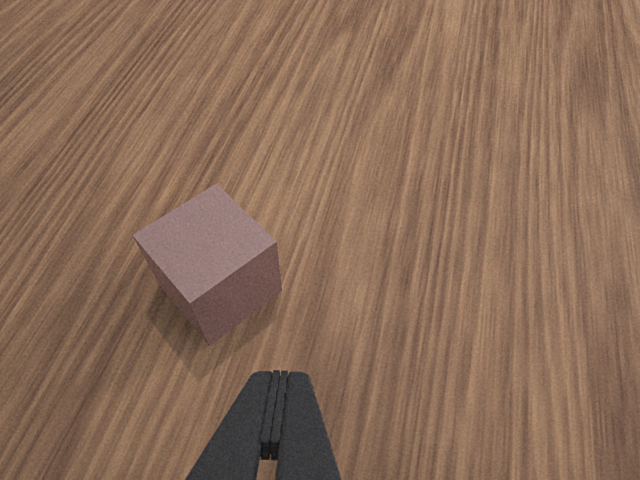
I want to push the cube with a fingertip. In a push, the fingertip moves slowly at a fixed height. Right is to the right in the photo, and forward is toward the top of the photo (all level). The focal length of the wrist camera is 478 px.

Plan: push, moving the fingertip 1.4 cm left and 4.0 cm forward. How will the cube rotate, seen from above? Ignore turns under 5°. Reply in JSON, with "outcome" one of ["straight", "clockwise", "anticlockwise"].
{"outcome": "anticlockwise"}

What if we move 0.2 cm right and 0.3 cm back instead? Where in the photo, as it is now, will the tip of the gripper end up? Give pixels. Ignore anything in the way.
[288, 388]

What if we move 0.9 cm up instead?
[278, 367]

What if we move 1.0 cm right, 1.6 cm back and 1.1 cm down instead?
[317, 447]
